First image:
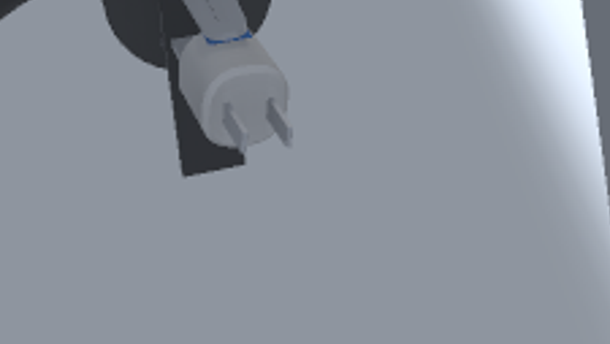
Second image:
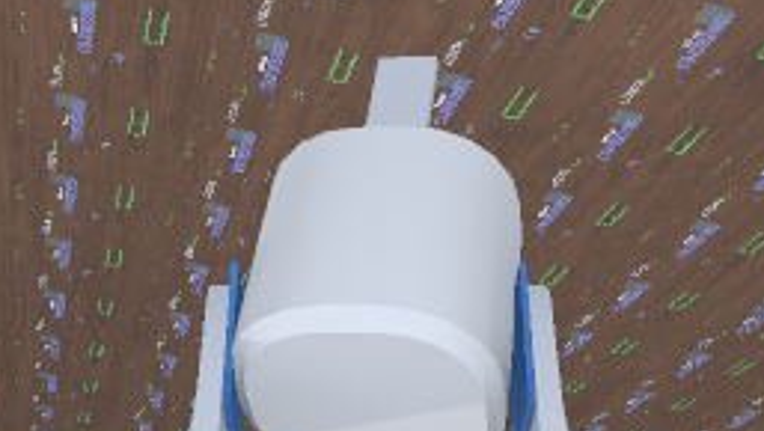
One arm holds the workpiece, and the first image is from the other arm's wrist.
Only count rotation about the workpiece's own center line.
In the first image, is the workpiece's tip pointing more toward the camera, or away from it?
toward
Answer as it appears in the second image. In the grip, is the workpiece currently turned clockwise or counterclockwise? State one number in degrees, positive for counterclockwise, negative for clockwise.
9
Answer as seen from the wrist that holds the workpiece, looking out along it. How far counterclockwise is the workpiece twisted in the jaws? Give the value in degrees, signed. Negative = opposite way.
9
